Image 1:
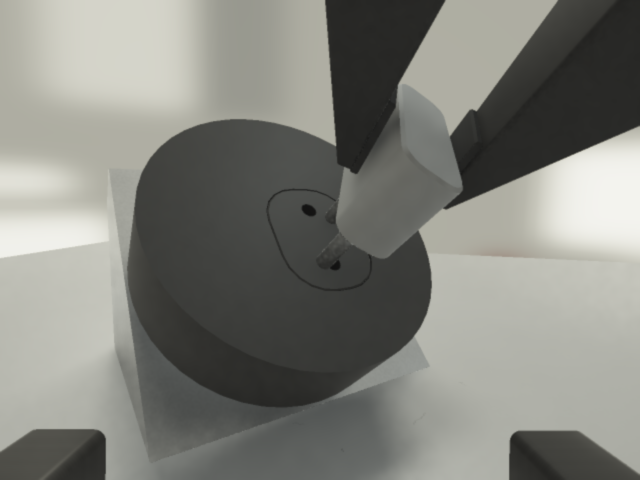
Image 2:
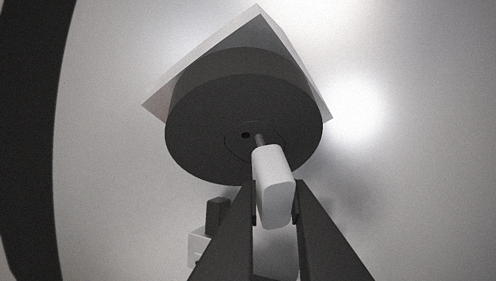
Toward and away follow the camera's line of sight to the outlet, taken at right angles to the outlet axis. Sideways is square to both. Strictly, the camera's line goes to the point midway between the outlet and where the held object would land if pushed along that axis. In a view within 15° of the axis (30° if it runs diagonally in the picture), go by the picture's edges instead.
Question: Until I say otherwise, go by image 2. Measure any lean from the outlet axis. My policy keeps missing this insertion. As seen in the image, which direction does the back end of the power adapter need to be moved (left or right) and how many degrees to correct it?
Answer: Left, 7 degrees

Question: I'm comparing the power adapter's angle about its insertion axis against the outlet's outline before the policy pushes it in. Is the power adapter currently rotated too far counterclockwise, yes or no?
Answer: No.

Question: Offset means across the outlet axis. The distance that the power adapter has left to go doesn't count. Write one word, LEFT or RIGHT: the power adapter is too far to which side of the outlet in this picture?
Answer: RIGHT

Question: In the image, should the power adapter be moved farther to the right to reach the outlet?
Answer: No

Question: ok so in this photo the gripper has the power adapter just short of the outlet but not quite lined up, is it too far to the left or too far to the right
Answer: too far to the right

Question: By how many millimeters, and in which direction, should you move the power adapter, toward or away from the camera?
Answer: 2.4 mm toward the camera

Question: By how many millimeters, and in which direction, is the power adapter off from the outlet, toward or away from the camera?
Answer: 2.4 mm away from the camera

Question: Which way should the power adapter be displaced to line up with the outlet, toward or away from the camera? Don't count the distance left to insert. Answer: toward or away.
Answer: toward

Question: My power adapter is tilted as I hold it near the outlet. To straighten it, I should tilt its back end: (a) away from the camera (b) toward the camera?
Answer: a
